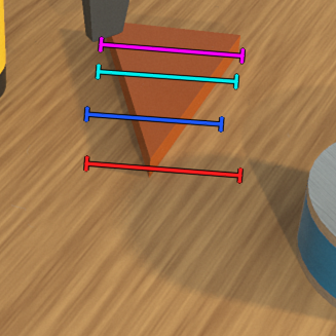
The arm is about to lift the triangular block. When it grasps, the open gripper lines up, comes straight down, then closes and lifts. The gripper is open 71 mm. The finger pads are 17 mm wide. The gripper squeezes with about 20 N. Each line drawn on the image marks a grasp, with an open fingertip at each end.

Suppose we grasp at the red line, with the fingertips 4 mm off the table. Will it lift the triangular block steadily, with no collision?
Yes.
